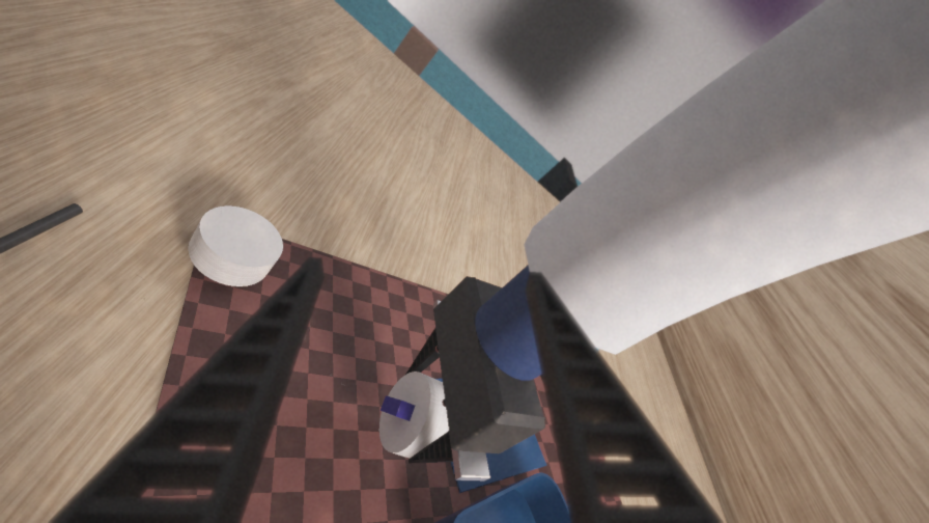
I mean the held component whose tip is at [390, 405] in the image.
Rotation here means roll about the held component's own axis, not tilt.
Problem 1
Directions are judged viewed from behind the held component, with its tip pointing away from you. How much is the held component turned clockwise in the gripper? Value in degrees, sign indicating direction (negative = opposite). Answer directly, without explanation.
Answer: -32
